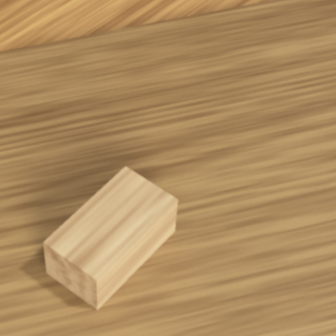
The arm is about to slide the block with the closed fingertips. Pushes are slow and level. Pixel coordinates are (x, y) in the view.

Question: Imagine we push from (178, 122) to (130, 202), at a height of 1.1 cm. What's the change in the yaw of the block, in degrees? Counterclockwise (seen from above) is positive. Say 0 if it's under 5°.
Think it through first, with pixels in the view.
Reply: In the view, it goes mostly down.
The center of mass is at (111, 236).
The push's line passes through the center of mass.
Pushing down, through the center of mass, slides it with almost no turn.
Answer: 0
